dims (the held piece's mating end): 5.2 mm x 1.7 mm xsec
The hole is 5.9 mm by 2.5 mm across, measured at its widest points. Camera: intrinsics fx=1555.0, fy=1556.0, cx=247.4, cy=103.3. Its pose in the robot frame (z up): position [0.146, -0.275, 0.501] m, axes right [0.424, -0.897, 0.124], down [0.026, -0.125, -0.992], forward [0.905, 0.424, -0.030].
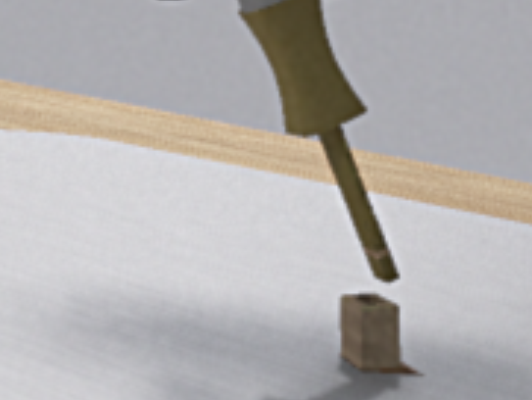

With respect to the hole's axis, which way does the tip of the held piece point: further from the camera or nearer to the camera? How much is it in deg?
Further, 7°
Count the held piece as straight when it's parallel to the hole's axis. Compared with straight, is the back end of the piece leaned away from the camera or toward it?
Toward the camera
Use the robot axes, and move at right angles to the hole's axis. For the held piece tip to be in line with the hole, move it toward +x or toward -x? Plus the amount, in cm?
-x, 0.68 cm
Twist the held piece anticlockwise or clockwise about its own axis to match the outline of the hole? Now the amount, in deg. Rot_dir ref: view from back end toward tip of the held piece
Unclear from this view: somewhere between 29° clockwise and 4° anticlockwise. I'd look again from closer, or from another side.
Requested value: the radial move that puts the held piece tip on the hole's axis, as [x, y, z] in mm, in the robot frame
[-6.8, -0.2, -0.7]
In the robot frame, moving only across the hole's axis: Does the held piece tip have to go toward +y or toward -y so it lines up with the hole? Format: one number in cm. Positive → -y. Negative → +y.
0.02
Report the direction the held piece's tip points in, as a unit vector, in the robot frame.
[0.32, -0.38, -0.87]
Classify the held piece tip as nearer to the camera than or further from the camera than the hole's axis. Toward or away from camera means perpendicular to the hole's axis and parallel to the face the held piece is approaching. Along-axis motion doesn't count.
Further
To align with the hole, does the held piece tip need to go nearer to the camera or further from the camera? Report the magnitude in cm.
Nearer, 0.64 cm
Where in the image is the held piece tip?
(387, 278)
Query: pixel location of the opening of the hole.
(368, 299)
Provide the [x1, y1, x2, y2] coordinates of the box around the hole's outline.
[351, 293, 386, 304]
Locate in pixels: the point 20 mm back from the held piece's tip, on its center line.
(328, 129)
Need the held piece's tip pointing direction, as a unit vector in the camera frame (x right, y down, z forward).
[0.37, 0.92, 0.15]
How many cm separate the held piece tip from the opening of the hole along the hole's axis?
0.13 cm
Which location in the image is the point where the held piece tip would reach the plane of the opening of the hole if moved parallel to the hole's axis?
(387, 288)
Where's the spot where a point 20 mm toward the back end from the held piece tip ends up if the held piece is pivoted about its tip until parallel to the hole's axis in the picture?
(383, 115)
